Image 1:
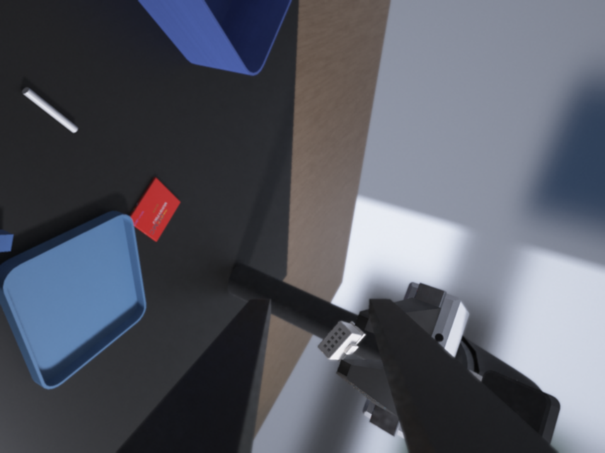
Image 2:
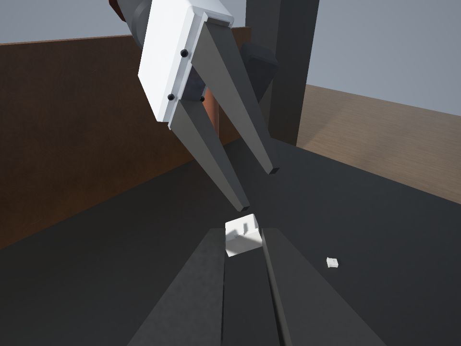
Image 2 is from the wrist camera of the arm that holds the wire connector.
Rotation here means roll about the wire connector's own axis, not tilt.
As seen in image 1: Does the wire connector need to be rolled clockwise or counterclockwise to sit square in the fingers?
Counterclockwise
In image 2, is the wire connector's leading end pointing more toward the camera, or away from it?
Away
